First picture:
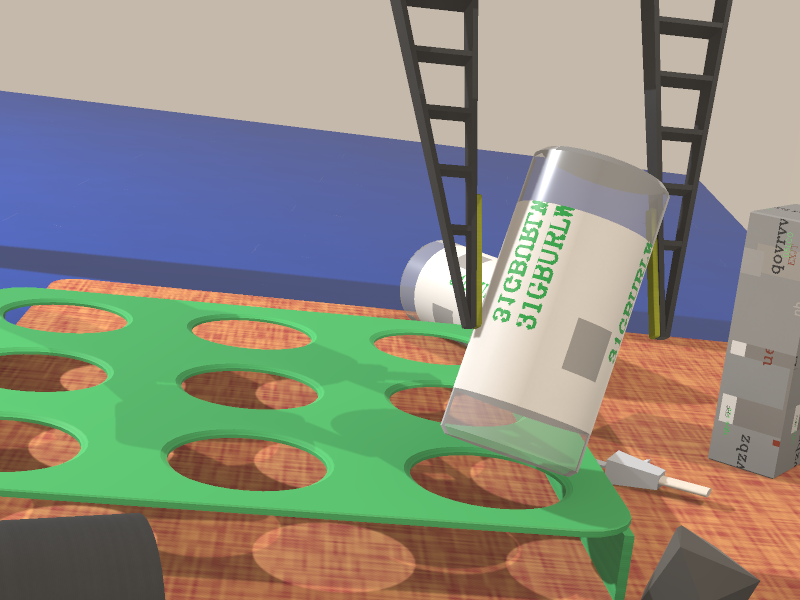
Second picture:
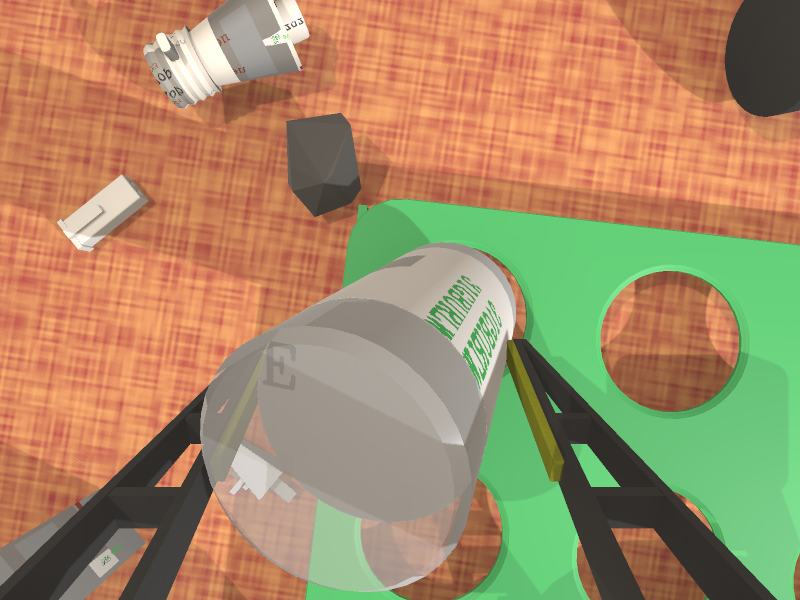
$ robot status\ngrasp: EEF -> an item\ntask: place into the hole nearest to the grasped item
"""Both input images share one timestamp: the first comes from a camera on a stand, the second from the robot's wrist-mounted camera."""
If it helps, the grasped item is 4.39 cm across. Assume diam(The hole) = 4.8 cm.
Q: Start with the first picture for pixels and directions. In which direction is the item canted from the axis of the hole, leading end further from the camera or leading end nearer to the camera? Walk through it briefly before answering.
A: If it were straight, the item would be seen about 71° from end-on
It's seen about 91° from end-on
Its tail end leans 91 - 71 = 20° further from the camera, so its leading end points nearer to the camera
Final answer: Nearer
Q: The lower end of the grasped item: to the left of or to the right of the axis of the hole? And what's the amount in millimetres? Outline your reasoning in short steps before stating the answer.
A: Leading end at (506, 455), hole at (488, 476)
Gap along the axis ≈ 7.9 mm
Pushed straight in, it lands at (503, 479)
Its miss has a component of 15.3 px to the right
Scale that way ≈ 3.29 px/mm
Offset = 15.3 / 3.29 = 4.7 mm
Final answer: Right, 4.7 mm
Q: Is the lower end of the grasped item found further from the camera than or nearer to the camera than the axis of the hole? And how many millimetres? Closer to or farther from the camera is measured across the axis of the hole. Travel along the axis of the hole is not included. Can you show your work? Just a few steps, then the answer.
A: Leading end at (506, 455), hole at (488, 476)
Gap along the axis ≈ 7.9 mm
Pushed straight in, it lands at (503, 479)
Its miss has a component of 0.9 px nearer to the camera
Scale that way ≈ 1.12 px/mm
Offset = 0.9 / 1.12 = 0.8 mm
Final answer: Nearer, 0.8 mm
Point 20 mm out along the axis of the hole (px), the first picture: (496, 414)
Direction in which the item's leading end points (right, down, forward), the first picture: [-0.33, 0.94, -0.10]
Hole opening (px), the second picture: (456, 316)
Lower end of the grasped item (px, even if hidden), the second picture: (446, 309)
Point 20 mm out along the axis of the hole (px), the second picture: (464, 316)
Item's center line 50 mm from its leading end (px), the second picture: (402, 366)
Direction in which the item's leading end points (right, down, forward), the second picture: [0.29, -0.24, 0.93]
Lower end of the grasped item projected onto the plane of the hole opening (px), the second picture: (444, 309)
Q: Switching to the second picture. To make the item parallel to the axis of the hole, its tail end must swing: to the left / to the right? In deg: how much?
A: Right, 17 degrees
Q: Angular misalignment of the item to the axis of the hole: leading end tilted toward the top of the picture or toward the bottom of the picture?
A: Up
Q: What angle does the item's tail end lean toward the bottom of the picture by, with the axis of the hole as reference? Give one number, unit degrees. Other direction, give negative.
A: 15
